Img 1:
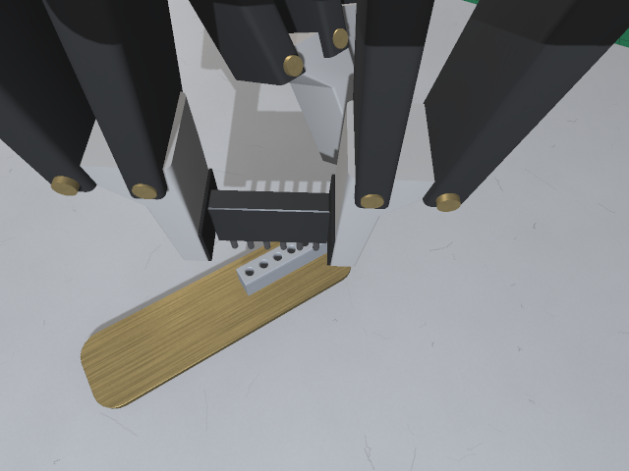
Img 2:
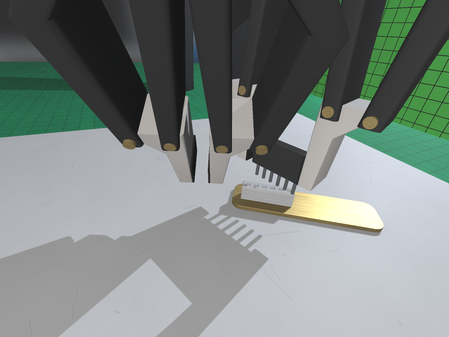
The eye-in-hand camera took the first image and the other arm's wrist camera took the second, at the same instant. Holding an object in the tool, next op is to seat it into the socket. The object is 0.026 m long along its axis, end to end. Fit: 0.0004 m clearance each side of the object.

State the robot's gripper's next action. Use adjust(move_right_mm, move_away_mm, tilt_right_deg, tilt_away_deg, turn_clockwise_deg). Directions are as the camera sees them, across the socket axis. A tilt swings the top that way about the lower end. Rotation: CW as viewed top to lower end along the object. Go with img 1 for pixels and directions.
adjust(2.8, -0.2, 1, -1, -33)
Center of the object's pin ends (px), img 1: [275, 247]
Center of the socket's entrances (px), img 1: [284, 253]
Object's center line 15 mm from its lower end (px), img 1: [272, 222]
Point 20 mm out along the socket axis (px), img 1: [283, 222]
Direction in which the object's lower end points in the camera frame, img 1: [-0.02, 0.48, 0.87]
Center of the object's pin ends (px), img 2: [273, 183]
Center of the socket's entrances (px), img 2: [268, 187]
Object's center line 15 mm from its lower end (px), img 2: [278, 162]
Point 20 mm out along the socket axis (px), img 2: [274, 159]
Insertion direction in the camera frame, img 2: [-0.06, 0.85, 0.53]
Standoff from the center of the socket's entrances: 4.4 mm
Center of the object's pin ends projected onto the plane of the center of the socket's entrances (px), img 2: [272, 189]
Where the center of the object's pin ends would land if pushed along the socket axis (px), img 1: [276, 253]
